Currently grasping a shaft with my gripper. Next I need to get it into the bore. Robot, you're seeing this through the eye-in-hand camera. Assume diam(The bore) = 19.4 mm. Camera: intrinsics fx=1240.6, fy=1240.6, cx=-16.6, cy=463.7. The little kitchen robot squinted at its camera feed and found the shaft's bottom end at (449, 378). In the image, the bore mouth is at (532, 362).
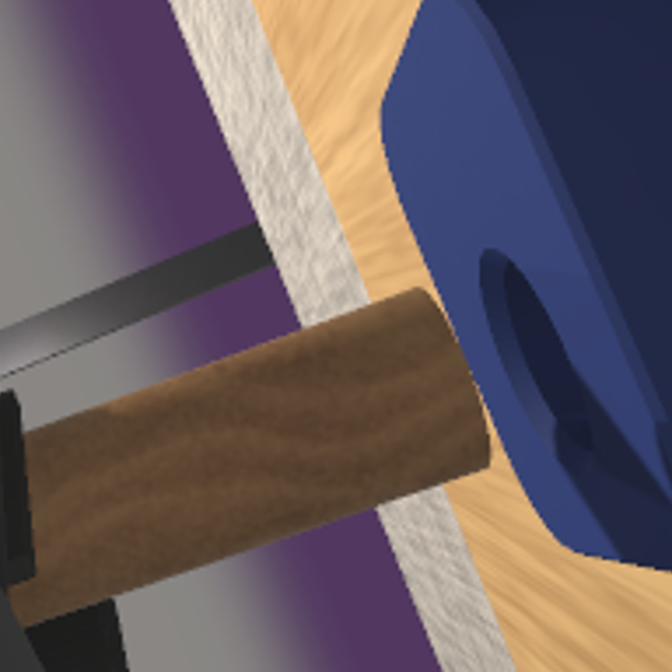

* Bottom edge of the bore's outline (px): (573, 458)
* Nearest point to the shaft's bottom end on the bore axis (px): (460, 390)
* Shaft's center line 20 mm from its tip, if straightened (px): (251, 454)
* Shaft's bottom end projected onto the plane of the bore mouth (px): (520, 350)
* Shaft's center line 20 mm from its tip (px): (249, 449)
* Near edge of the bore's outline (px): (560, 352)
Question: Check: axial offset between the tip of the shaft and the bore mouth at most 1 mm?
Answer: No
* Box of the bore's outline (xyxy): [486, 265, 583, 458]
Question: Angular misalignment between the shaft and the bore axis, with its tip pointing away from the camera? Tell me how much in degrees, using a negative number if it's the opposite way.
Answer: +1
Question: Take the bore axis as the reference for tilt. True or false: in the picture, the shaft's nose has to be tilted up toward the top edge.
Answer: True
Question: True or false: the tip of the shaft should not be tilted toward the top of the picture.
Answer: False
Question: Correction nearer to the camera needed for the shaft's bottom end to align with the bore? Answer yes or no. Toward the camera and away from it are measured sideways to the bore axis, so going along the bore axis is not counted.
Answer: Yes
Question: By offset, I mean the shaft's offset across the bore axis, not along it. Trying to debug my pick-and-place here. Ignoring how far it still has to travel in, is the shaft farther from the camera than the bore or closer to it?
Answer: Farther
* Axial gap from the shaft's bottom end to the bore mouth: 7 mm
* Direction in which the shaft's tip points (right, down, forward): [0.93, -0.34, -0.16]
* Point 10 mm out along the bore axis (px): (427, 402)
